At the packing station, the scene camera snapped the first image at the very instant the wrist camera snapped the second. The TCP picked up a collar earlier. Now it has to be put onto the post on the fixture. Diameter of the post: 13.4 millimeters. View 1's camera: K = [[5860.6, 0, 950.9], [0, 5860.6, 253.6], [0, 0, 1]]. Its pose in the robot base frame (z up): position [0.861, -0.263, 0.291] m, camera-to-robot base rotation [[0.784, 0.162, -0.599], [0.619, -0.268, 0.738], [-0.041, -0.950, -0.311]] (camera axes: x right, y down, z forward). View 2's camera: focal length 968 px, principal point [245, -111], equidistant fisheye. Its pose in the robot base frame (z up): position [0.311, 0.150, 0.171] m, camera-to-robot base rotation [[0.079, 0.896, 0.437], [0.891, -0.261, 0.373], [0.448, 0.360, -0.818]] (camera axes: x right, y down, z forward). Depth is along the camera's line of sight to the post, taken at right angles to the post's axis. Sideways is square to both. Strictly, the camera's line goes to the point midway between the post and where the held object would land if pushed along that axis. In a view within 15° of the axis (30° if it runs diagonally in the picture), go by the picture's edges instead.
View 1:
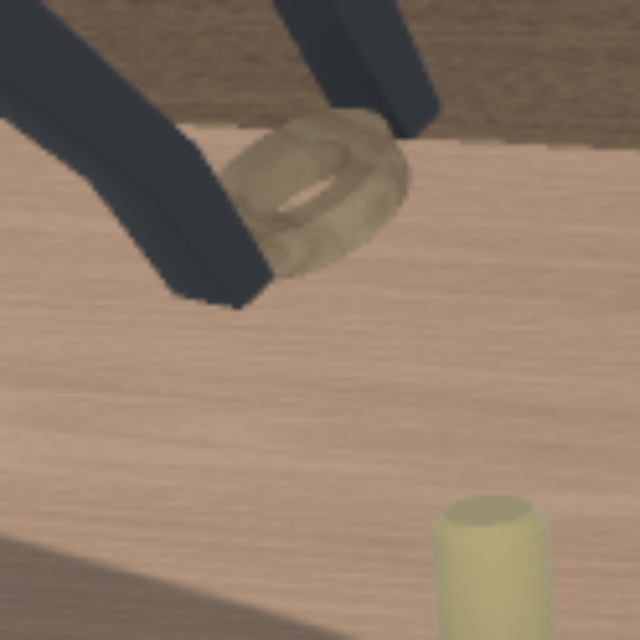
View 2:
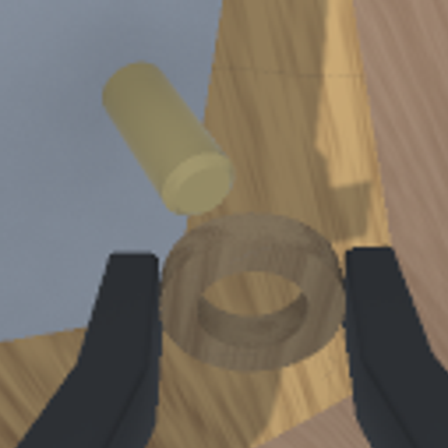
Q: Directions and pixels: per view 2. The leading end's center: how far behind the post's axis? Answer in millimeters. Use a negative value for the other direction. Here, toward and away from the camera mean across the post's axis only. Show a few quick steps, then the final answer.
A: View 2: leading end at [251, 279], post at [203, 191]
View 1: leading end at [319, 215], post at [488, 510]
Let g be the gap along the axis, d the offset away from view 2's camera, and s the offset to the right in view 2
s ≈ -1.7 mm
In view 2 it looks 13.1 mm out along the axis: 0.73 g + 0.69 d = 13.1
In view 1 it looks 34.6 mm out along the axis: 0.94 g - 0.15 d + 0.31 s = 34.6
Solving: g = 34.6 mm, d = -17.6 mm
So: -17.6
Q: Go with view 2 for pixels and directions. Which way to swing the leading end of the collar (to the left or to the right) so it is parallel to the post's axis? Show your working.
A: Leading end at [251, 279]
10 mm back along its center line: [253, 333]
If it were straight, that would be at [288, 330]
The difference has a component of 29.9 px to the left
At about 8.13 px/mm, that's 29.9 / 8.13 = 3.7 mm
Its rear end leans asin(3.7 / 10) = 22° that way, so its leading end points to the right
So: Left
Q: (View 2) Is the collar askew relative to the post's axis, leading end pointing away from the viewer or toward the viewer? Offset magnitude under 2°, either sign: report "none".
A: Away
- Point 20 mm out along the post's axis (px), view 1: [476, 344]
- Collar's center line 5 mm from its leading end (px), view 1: [299, 181]
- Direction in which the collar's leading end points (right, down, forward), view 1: [0.38, 0.76, 0.53]
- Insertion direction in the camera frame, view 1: [0.04, 0.95, 0.31]
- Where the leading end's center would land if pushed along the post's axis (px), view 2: [150, 133]
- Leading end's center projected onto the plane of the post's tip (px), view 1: [341, 502]
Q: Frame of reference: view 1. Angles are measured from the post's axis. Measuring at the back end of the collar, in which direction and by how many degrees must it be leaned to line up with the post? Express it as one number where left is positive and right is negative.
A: -22°
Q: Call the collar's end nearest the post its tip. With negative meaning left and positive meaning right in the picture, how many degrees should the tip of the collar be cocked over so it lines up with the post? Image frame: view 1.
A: -22°
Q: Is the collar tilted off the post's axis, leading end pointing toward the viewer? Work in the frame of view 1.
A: No
